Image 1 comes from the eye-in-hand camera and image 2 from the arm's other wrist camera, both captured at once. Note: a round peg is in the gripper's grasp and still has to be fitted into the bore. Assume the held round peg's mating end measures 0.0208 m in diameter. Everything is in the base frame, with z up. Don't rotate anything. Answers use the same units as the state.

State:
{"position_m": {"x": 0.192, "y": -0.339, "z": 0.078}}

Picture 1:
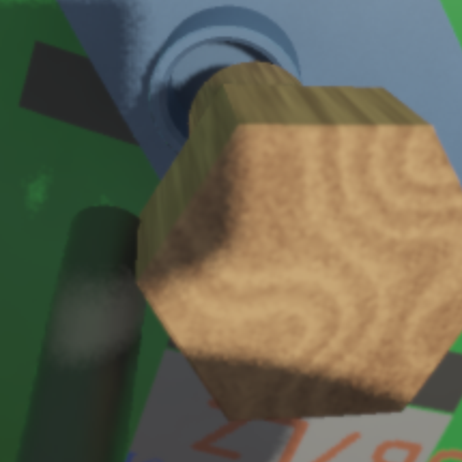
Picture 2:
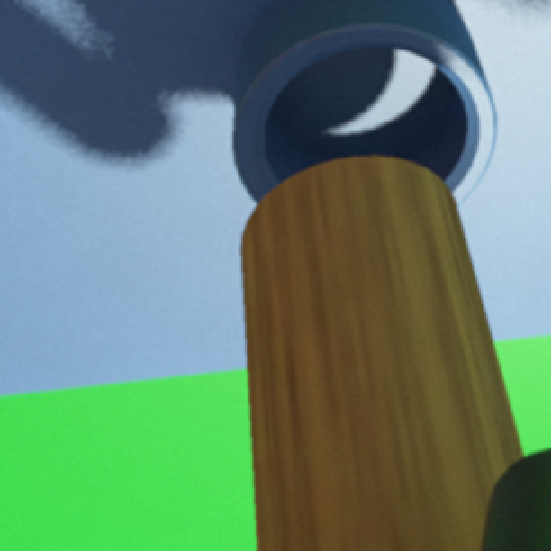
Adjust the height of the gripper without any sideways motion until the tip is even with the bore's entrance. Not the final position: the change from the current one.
{"x": 0.000, "y": 0.000, "z": -0.011}
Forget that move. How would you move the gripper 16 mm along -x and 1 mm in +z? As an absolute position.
{"x": 0.176, "y": -0.339, "z": 0.079}
